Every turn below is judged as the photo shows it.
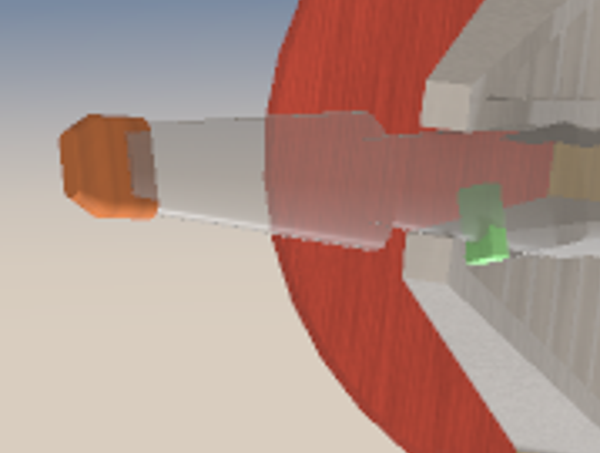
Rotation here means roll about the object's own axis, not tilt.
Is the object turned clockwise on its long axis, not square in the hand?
no
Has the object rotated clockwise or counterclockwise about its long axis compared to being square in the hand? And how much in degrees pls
counterclockwise, 18°
